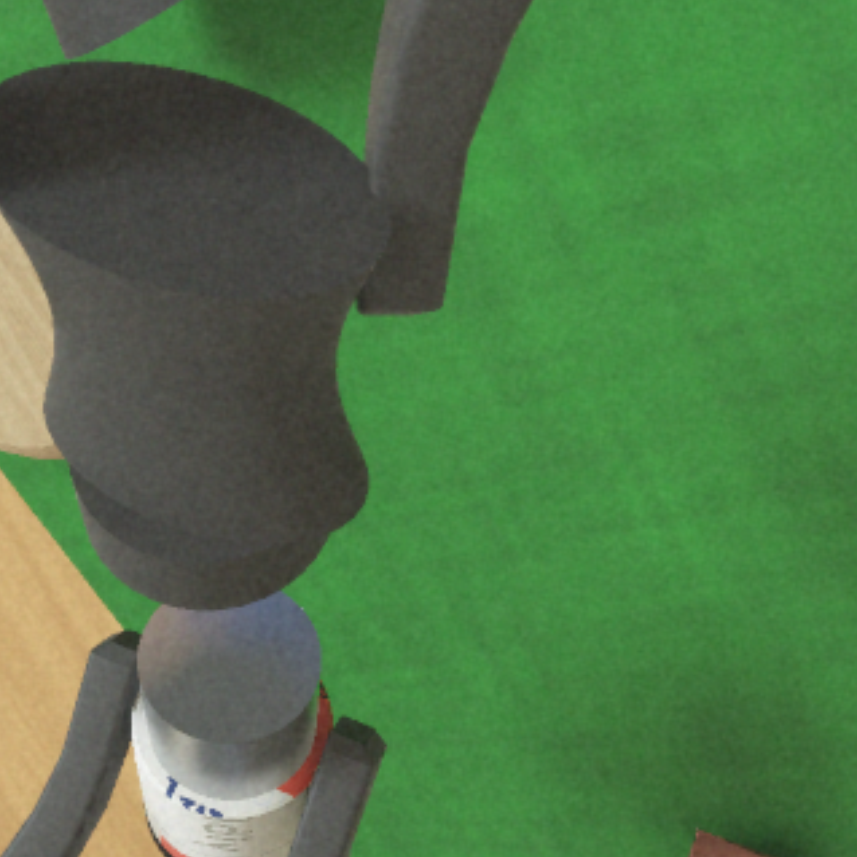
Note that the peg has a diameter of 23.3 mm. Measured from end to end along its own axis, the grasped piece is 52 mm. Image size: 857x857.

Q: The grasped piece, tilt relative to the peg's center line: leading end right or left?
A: Right

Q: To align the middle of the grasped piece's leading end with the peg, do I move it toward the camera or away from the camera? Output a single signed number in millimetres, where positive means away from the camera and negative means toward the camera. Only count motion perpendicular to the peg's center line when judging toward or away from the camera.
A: -5.1

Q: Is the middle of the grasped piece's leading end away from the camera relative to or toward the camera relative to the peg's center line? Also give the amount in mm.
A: Away, 5.1 mm

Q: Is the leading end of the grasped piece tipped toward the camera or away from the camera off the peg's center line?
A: Away

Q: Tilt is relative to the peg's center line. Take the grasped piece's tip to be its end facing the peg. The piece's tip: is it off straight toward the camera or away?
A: Away, by 3.2°.
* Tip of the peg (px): (229, 657)
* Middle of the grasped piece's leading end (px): (209, 495)
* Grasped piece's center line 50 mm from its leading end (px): (175, 194)
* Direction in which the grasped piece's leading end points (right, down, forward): [0.03, 0.45, 0.89]
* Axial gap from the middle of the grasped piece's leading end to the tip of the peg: 30.7 mm
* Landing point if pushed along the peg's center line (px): (217, 622)
